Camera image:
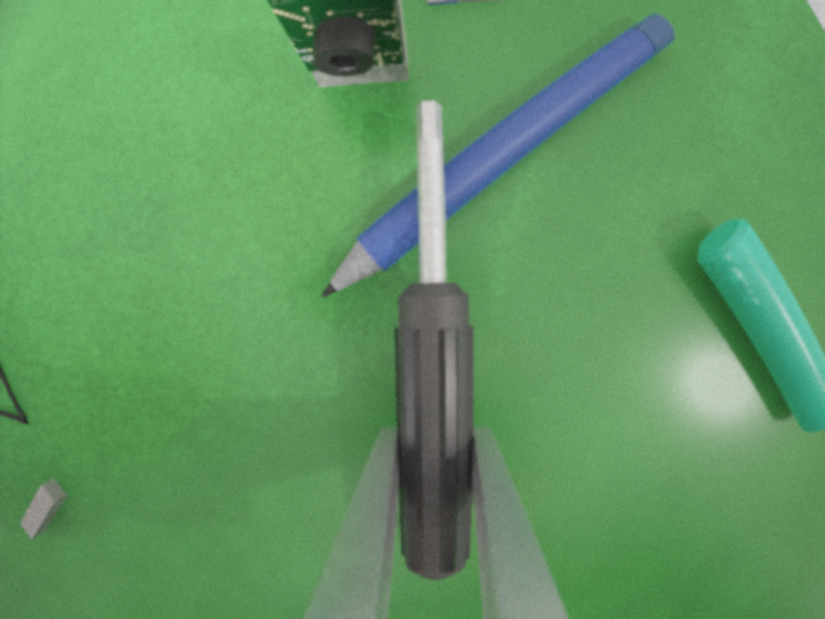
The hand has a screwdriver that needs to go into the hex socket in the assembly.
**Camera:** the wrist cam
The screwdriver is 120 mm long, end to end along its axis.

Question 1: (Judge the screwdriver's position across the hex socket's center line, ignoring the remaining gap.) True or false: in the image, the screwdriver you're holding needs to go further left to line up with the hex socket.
True

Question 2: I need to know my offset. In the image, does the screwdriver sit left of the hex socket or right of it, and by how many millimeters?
Right of it, 19.7 mm

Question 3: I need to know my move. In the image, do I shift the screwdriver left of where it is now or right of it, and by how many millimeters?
Left of it, 19.7 mm

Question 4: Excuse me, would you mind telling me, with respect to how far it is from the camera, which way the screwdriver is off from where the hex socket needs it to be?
Too far from the camera
